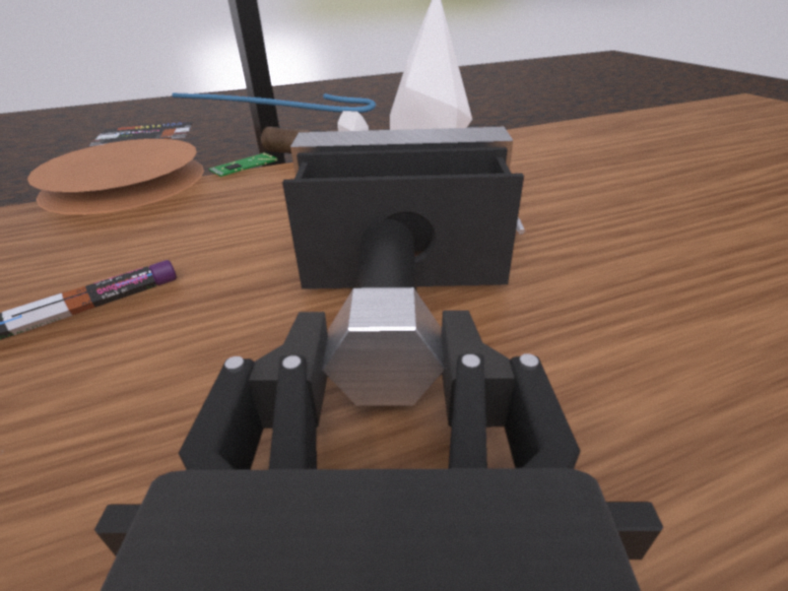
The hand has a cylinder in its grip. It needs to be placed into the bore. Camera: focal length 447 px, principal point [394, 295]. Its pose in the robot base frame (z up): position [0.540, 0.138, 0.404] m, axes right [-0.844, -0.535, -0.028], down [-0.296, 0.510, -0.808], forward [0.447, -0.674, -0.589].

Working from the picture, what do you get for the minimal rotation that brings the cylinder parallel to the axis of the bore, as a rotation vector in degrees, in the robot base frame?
[0, 0, 0]
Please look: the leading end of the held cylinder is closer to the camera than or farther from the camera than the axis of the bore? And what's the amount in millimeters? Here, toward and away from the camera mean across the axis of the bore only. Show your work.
Tip at [387, 240], bore at [405, 239]
Gap along the axis ≈ 1.5 mm
Pushed straight in, it lands at [387, 238]
Its miss has a component of 0.3 px closer to the camera
Scale that way ≈ 2.0 px/mm
Offset = 0.3 / 2.0 = 0.2 mm
Final answer: closer, 0.2 mm
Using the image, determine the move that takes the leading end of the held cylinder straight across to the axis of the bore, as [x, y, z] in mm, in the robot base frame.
[-6.8, -4.3, -0.3]
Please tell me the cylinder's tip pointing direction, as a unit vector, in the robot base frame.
[0.53, -0.85, 0.00]
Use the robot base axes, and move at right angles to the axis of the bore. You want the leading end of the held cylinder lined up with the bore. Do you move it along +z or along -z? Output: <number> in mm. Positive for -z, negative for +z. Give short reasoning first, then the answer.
Move right ≈ 8.0 mm, along [-0.85, -0.53, -0.02]
Move farther from the camera ≈ 0.2 mm, along [0.02, 0.01, -1.00]
z: 8.0 × -0.02 + 0.2 × -1.0 = -0.4 mm
Final answer: 0.4
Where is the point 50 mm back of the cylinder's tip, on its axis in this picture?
[385, 310]
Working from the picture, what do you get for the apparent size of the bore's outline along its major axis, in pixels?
54 px
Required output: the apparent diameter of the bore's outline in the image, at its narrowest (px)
47 px
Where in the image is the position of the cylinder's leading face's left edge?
[366, 240]
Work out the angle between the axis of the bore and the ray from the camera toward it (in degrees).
29°
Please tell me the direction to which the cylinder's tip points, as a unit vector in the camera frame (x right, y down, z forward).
[0.00, -0.59, 0.81]
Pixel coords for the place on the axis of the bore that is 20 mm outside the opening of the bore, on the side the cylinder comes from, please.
[406, 263]
